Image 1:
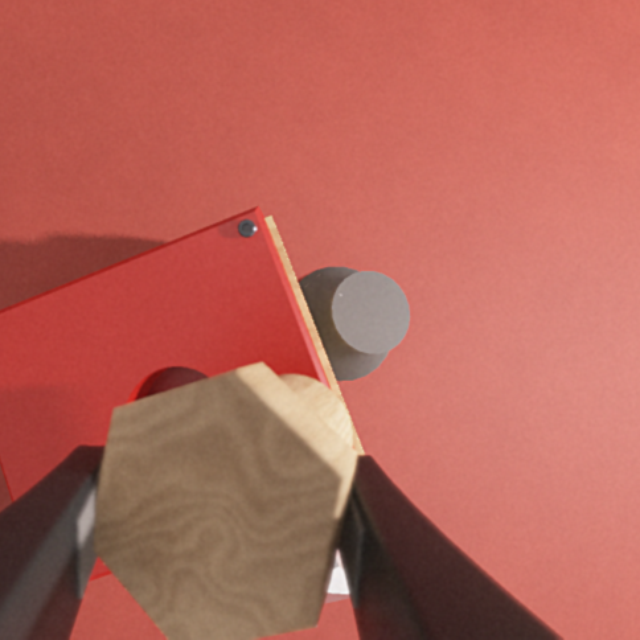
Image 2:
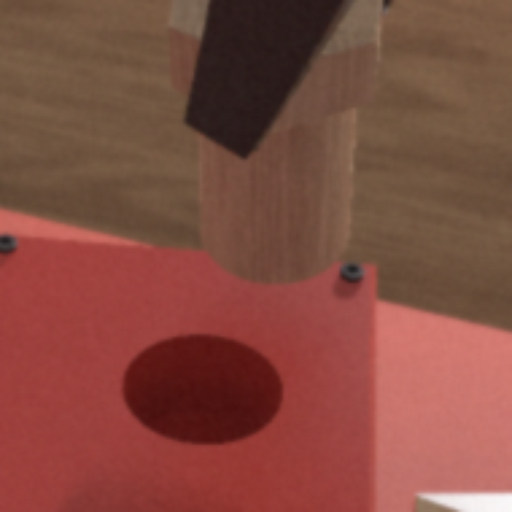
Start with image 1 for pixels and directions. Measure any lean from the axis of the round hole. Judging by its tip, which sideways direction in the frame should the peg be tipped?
Left
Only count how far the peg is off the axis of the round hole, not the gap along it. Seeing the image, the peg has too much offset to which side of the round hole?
The right
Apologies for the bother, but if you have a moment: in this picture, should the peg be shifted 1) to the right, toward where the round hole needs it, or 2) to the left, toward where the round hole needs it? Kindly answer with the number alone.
2
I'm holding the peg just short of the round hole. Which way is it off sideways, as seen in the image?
Right.
